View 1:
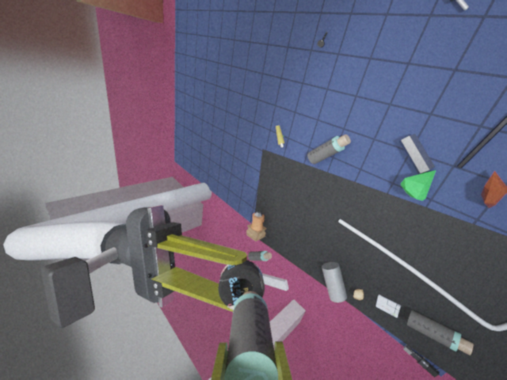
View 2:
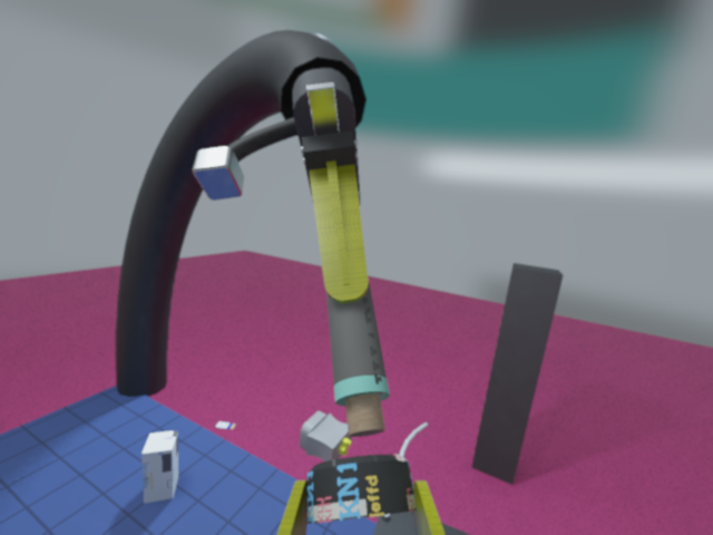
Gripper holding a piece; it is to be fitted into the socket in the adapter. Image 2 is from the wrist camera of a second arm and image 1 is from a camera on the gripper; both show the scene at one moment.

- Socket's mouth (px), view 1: [242, 288]
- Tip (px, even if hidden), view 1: [250, 301]
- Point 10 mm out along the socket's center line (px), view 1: [242, 295]
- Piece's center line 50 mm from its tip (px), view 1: [251, 348]
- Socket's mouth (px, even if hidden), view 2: [357, 462]
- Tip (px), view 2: [367, 433]
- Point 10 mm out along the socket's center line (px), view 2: [354, 432]
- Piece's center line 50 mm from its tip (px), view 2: [352, 322]
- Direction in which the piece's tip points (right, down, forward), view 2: [0.12, 0.80, -0.58]
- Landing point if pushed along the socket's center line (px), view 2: [370, 462]
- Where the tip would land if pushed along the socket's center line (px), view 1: [250, 294]

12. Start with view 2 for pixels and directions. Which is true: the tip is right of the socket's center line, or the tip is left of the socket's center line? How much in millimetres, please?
Right, 5 mm

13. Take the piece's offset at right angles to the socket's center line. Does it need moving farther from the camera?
No.

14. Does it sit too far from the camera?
Yes.

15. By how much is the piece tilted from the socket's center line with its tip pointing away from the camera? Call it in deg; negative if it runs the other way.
2

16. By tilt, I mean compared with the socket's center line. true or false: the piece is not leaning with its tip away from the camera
false

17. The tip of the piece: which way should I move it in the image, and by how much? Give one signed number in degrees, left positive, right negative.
2°

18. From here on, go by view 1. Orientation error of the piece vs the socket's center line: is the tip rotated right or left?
Right
